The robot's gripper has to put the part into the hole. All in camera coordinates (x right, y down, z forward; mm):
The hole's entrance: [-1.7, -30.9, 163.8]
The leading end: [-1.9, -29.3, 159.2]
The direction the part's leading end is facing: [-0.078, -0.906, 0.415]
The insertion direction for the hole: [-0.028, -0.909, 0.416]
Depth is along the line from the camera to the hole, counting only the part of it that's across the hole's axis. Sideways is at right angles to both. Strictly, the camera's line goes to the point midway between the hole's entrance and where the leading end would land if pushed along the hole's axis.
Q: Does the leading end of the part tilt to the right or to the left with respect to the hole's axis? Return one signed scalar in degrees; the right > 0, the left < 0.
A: -2.8
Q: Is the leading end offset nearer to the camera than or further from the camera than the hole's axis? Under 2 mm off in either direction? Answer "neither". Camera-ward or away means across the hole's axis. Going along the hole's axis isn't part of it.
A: nearer
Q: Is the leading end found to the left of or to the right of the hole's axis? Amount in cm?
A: left, 0.02 cm
